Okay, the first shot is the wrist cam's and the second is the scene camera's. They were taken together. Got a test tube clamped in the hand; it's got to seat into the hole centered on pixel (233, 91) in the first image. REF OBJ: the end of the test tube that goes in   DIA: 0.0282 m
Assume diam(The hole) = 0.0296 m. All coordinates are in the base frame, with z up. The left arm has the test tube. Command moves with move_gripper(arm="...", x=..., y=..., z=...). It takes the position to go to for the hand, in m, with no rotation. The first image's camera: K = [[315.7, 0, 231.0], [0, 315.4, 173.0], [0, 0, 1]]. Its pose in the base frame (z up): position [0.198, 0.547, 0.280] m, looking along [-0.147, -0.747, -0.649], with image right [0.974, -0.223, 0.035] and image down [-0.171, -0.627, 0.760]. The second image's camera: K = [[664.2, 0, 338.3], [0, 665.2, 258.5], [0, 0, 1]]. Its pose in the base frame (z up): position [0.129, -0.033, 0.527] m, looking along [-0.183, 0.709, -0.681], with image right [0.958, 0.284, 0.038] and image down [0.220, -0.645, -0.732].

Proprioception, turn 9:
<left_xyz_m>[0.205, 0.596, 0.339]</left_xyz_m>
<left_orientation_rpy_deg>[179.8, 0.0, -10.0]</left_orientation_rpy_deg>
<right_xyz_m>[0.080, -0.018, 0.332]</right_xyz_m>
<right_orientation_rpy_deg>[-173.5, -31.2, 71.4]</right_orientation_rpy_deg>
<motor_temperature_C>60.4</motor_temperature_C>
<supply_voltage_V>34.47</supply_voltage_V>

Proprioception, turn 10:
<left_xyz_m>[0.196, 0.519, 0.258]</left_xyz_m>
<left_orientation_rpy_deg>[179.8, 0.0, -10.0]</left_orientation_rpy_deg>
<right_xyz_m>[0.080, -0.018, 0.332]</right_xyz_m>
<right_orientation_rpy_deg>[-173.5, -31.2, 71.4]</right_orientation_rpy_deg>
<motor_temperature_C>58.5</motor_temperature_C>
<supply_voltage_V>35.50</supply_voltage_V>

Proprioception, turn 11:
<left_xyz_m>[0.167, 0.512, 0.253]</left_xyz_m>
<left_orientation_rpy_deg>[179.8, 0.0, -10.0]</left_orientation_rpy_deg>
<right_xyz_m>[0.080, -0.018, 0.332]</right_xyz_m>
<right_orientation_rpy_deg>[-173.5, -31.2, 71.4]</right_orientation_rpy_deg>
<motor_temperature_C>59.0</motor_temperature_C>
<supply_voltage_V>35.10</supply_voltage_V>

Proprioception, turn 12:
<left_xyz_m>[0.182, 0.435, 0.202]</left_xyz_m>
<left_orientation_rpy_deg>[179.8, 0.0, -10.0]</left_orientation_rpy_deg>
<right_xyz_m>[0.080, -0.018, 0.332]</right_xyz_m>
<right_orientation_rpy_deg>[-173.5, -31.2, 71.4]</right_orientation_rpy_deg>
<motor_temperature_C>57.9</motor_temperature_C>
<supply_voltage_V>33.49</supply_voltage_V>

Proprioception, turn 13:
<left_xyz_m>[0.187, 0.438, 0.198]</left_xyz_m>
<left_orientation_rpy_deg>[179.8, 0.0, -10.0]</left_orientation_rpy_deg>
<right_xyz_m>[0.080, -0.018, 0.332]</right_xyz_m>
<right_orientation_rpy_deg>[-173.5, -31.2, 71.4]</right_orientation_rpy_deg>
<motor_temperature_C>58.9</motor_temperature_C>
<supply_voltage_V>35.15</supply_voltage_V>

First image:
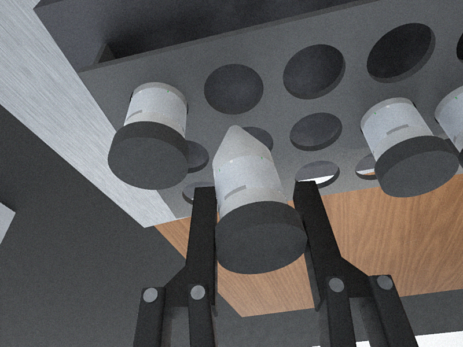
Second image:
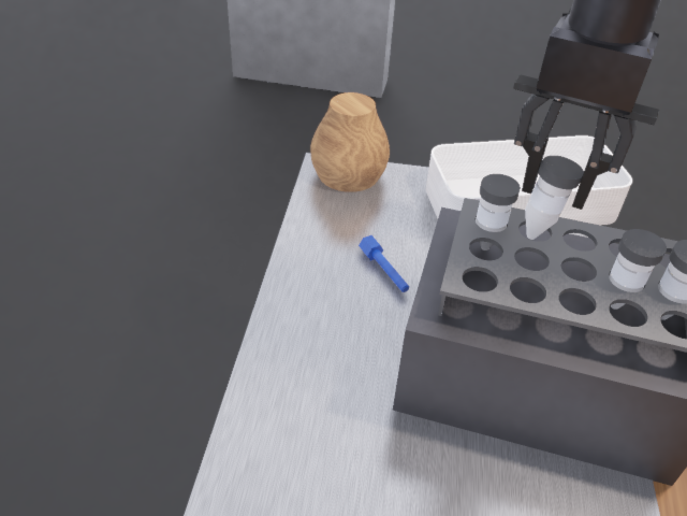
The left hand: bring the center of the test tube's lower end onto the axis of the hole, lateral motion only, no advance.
move_gripper(arm="left", x=0.191, y=0.457, z=0.198)

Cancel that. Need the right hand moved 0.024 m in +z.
move_gripper(arm="right", x=0.080, y=-0.018, z=0.356)
